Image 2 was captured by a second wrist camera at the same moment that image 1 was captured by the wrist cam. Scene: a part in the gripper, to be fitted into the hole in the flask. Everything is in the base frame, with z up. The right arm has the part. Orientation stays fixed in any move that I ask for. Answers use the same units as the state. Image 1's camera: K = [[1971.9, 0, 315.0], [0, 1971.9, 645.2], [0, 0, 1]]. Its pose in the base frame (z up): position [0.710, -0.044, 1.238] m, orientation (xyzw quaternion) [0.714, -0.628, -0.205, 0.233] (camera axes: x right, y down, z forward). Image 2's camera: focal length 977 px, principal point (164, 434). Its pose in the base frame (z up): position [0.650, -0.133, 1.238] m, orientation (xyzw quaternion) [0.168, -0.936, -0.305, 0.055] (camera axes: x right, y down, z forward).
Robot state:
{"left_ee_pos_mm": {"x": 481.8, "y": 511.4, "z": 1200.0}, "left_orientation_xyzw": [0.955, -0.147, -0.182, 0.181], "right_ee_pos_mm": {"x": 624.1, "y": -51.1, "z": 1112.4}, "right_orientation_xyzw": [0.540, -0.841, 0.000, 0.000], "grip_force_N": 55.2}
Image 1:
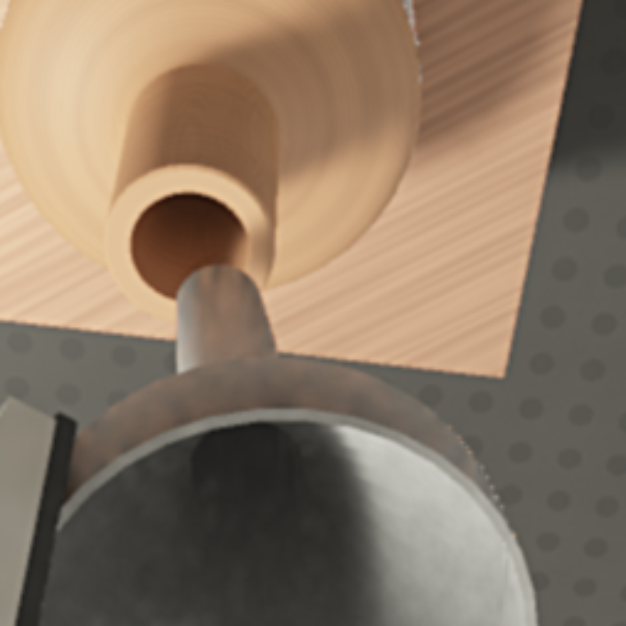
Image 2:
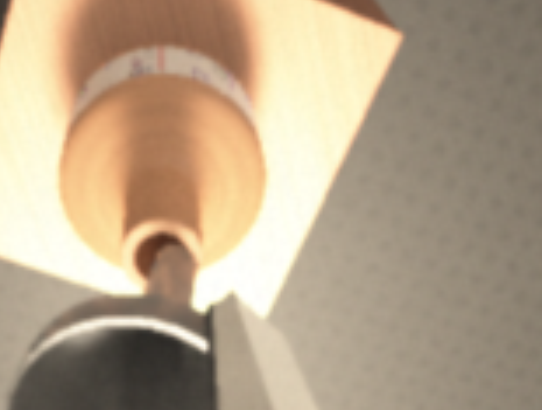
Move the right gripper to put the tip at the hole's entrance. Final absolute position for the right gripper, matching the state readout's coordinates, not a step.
{"x": 626.1, "y": -47.3, "z": 1103.2}
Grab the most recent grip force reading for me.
55.2 N
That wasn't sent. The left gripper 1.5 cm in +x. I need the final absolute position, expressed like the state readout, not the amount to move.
{"x": 496.8, "y": 511.4, "z": 1200.0}
